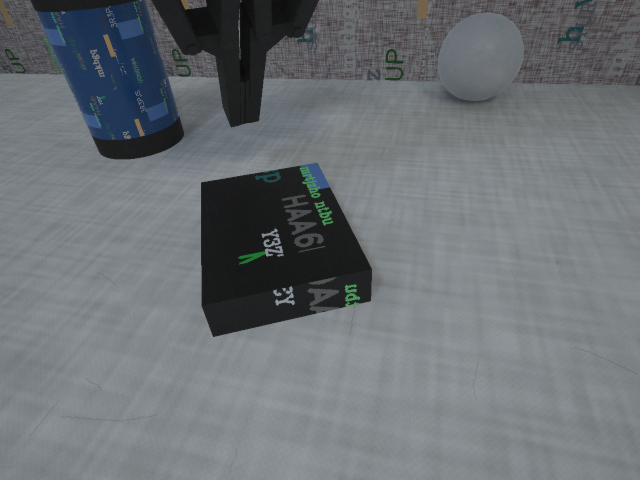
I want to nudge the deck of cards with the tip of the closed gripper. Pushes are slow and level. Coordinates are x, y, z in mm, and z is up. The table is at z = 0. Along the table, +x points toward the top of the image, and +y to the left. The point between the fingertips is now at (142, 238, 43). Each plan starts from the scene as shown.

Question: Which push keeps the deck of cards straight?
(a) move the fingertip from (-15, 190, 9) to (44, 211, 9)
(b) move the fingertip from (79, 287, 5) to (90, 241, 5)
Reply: (a)

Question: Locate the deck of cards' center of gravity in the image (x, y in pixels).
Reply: (274, 234)
